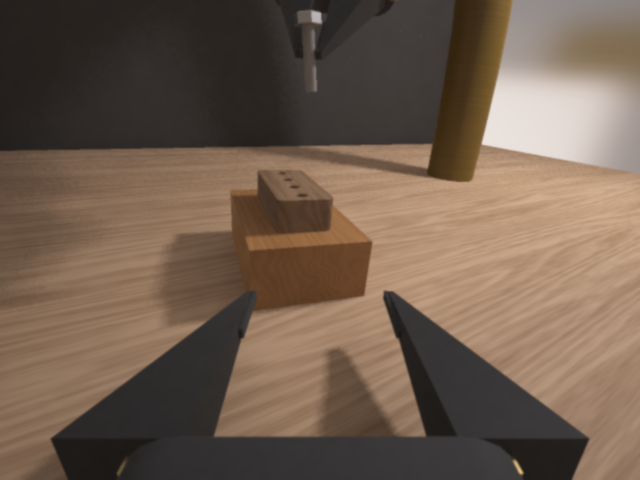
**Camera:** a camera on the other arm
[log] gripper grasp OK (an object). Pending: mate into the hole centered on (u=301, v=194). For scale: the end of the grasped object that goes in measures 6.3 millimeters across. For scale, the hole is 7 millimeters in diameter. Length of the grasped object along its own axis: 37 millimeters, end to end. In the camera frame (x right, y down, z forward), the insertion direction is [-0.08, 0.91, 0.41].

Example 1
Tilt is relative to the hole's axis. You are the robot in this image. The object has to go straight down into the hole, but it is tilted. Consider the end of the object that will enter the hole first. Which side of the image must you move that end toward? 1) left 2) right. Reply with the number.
1
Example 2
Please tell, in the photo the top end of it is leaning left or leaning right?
left
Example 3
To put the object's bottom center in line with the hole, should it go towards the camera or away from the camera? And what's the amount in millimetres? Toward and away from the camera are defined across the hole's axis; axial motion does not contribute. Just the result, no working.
towards, 11.3 mm
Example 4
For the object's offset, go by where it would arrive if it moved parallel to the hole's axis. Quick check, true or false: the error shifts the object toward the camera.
False
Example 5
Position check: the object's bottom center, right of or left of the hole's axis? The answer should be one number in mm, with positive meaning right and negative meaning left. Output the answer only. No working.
2.3
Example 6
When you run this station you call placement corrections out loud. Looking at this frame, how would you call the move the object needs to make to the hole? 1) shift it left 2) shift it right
1
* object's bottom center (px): (311, 91)
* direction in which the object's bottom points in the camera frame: [0.04, 0.92, 0.40]
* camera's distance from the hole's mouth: 19.8 cm
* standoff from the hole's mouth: 56.1 mm
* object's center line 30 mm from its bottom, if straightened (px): (314, 28)
